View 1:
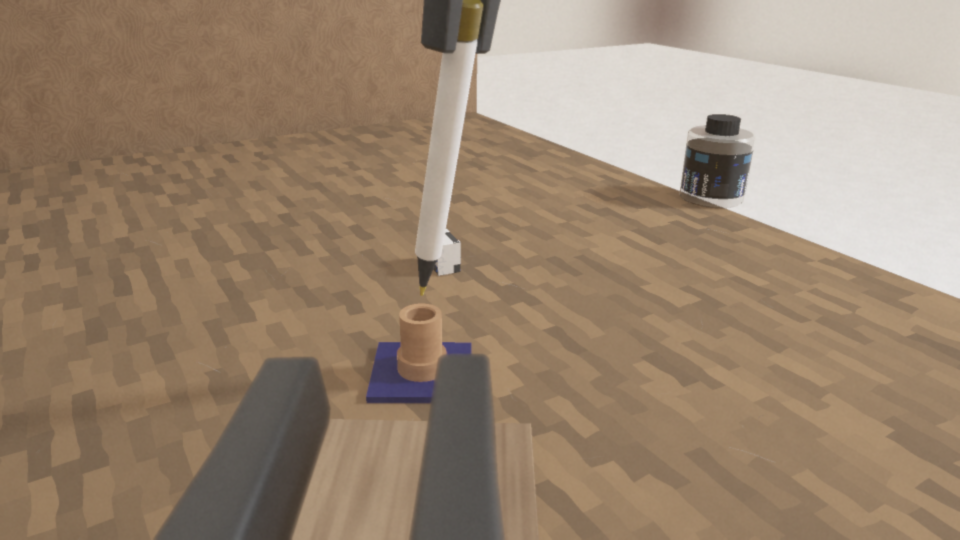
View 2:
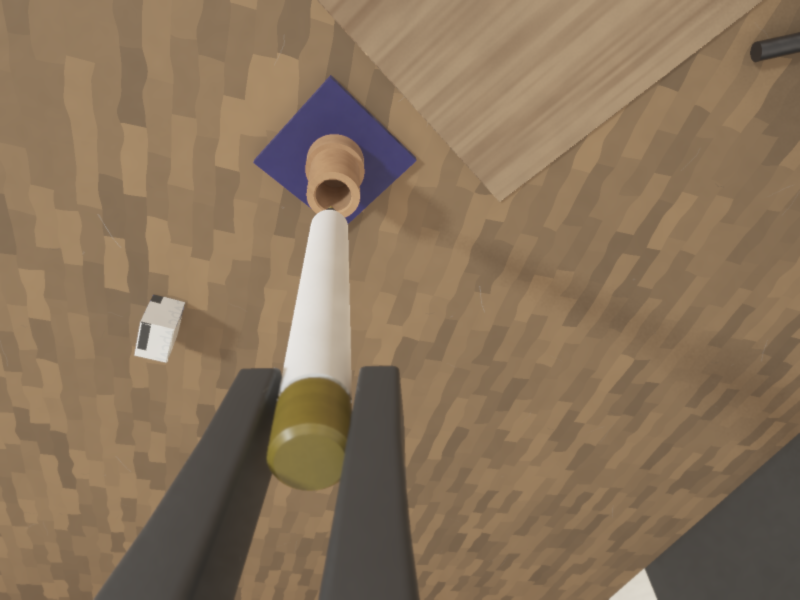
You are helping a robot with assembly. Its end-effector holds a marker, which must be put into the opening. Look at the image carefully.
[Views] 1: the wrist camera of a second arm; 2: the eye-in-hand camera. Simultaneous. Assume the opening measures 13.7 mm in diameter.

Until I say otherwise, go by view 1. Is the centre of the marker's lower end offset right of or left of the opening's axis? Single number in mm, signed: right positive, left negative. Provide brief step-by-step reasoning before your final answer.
Leading end at [421, 295], opening at [420, 313]
Gap along the axis ≈ 9.9 mm
Pushed straight in, it lands at [422, 313]
Its miss has a component of 1.5 px right
Scale that way ≈ 2.09 px/mm
Offset = 1.5 / 2.09 = 0.7 mm
Answer: 0.7
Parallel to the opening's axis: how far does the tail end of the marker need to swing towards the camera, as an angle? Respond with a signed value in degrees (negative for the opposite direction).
-12
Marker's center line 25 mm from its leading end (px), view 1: [428, 252]
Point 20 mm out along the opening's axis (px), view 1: [419, 276]
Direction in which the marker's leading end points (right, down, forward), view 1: [-0.17, 0.79, 0.59]
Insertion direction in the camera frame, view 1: [-0.01, 0.90, 0.43]
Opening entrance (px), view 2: [333, 196]
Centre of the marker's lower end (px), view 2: [331, 207]
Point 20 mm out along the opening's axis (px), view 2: [331, 223]
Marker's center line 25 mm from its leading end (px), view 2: [329, 227]
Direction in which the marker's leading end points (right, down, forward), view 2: [-0.09, -0.41, 0.91]
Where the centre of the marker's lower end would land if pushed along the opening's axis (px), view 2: [332, 195]
